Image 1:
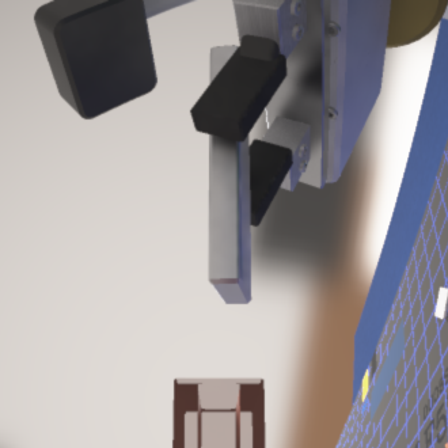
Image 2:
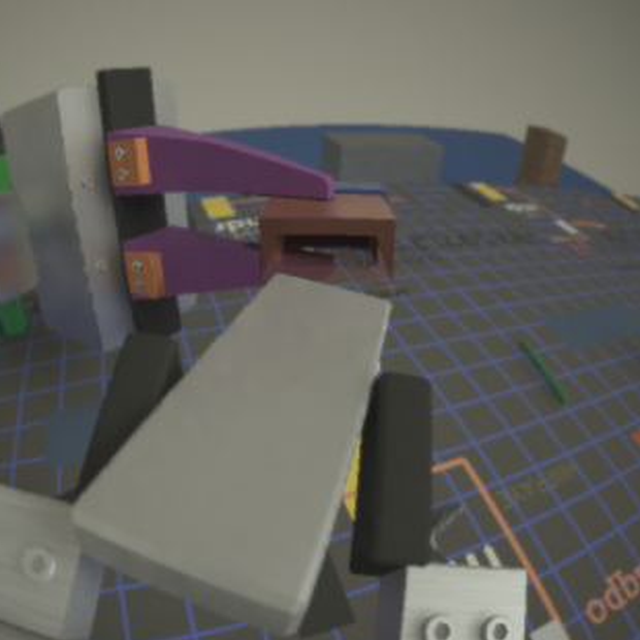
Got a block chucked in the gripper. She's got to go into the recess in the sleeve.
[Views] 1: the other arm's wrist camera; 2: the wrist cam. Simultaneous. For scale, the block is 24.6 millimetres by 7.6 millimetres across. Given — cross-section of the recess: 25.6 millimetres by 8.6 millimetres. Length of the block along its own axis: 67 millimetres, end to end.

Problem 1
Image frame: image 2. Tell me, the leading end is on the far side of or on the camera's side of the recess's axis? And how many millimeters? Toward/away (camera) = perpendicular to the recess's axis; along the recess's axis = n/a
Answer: Far side, 3.2 mm

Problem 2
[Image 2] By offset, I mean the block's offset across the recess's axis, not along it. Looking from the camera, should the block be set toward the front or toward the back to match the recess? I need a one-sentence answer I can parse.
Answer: It should be set toward the front.

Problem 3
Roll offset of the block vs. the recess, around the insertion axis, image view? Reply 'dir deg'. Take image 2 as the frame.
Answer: cw 9

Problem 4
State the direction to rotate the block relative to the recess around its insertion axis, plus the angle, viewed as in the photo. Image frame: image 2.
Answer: counterclockwise, 9°

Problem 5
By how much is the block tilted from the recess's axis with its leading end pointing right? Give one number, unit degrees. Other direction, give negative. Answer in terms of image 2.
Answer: 12

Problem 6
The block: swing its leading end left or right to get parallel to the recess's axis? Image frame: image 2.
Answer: Left

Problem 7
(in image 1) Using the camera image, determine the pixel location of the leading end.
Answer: (231, 294)

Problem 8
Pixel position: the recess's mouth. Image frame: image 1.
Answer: (218, 397)

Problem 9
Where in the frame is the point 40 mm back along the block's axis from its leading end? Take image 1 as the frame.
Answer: (230, 149)

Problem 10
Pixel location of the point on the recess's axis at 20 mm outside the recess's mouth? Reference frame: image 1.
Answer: (218, 315)

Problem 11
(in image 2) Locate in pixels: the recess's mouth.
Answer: (327, 250)

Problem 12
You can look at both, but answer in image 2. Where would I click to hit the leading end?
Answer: (330, 301)

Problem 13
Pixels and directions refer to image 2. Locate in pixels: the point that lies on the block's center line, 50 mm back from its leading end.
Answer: (240, 465)

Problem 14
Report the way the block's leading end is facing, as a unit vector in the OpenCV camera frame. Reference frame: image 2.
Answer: [0.35, -0.54, 0.76]

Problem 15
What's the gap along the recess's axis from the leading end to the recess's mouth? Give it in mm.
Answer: 25.6 mm

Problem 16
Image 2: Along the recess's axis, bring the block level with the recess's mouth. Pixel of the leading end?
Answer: (329, 262)

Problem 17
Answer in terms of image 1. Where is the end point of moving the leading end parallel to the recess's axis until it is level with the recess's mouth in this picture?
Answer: (232, 398)

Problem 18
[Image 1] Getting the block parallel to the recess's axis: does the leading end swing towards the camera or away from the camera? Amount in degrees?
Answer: Towards, 12°
